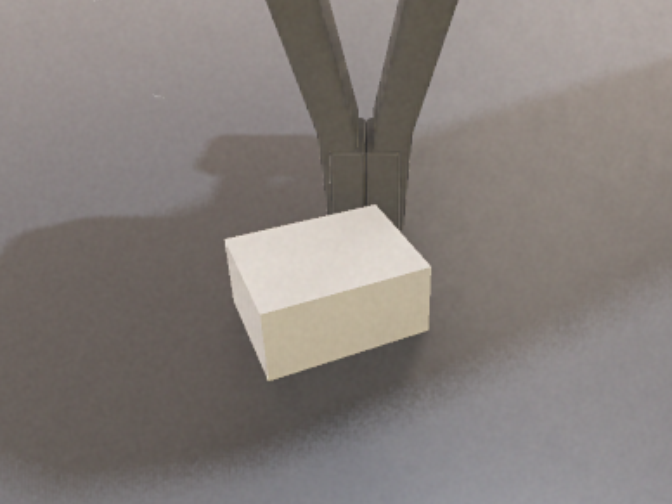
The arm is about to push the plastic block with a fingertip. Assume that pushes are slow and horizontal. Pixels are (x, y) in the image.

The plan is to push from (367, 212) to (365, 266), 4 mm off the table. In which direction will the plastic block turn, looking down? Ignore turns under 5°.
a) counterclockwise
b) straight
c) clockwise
c
